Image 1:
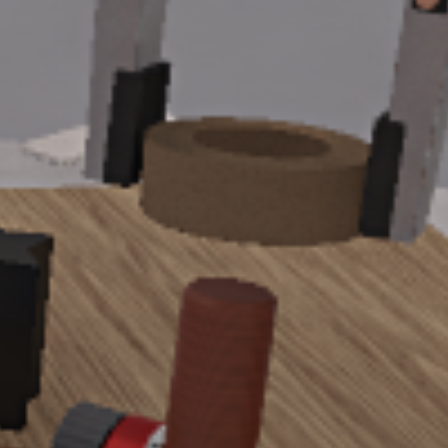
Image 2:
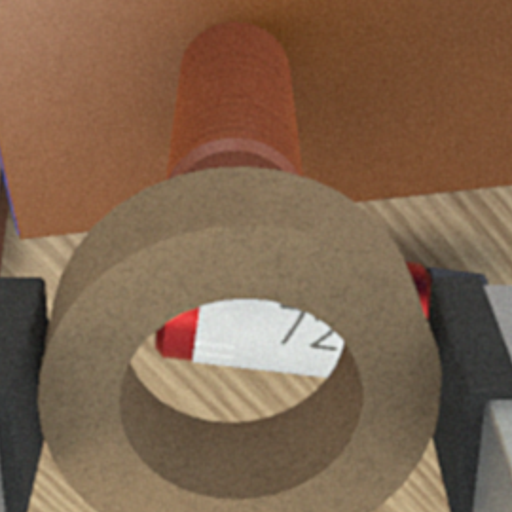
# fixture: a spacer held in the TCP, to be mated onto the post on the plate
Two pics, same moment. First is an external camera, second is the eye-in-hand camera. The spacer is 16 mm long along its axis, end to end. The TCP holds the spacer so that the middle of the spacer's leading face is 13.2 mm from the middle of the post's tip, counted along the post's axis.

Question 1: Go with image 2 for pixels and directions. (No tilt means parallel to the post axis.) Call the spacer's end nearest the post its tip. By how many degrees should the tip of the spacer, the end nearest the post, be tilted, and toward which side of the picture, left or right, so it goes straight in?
2.8° to the right
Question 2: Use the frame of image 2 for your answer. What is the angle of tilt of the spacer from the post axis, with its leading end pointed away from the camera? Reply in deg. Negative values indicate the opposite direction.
0.0
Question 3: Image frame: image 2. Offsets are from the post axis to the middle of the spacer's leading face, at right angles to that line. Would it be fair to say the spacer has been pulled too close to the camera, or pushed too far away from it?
pushed
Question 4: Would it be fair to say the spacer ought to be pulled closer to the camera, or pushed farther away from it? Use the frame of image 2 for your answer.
pulled
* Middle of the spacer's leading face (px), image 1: (255, 215)
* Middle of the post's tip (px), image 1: (231, 289)
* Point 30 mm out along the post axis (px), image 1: (250, 148)
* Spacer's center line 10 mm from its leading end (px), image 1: (259, 169)
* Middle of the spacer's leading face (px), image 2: (235, 332)
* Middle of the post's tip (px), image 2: (234, 207)
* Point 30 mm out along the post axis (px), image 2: (234, 325)
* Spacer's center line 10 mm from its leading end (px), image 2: (239, 376)
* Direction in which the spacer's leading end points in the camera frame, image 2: [-0.05, -0.44, 0.90]
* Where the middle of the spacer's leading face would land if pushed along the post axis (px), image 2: (235, 281)
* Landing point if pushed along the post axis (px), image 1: (247, 276)
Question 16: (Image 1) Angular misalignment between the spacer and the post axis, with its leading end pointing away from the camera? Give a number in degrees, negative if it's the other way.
-0.7
